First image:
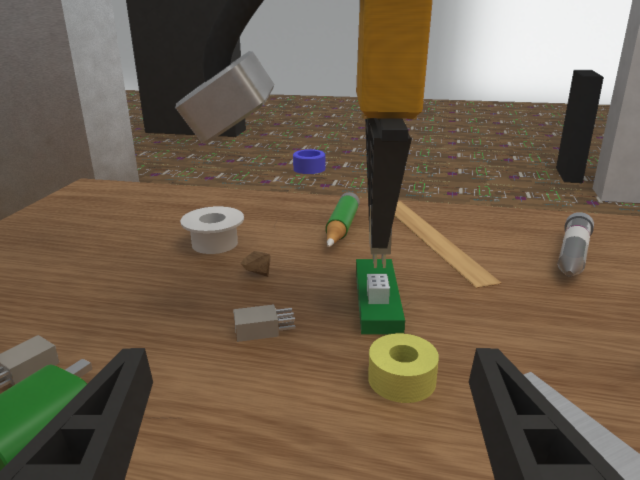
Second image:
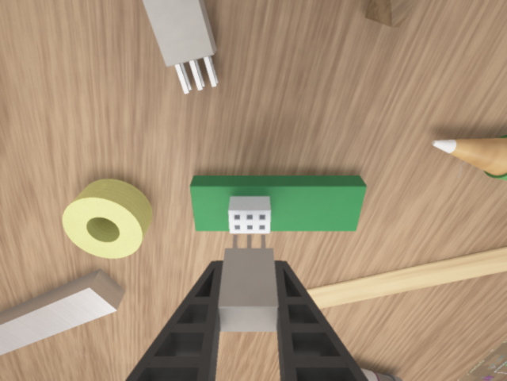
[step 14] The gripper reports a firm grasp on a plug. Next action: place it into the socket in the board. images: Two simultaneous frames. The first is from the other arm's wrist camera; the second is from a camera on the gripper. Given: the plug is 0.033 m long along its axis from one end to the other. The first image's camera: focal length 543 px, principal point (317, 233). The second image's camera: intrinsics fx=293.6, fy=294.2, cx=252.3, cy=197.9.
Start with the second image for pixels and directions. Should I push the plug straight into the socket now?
Yes. It's lined up and straight, so guide it straight in.
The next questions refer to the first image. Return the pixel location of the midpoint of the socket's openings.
(378, 280)
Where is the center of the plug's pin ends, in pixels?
(378, 263)
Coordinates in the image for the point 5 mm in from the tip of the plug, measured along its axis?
(379, 255)
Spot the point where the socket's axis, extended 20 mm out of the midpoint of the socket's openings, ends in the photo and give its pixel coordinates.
(379, 250)
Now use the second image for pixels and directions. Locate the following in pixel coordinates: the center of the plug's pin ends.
(249, 241)
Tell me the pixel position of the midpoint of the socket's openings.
(249, 222)
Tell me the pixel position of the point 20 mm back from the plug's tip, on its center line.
(248, 282)
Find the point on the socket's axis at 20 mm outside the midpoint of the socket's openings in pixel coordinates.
(249, 257)
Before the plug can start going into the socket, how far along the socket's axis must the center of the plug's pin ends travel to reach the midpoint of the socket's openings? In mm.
11.5 mm
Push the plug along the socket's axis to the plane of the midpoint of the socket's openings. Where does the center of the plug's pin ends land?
(249, 222)
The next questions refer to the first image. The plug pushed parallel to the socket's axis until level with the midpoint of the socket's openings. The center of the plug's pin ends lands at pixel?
(378, 280)
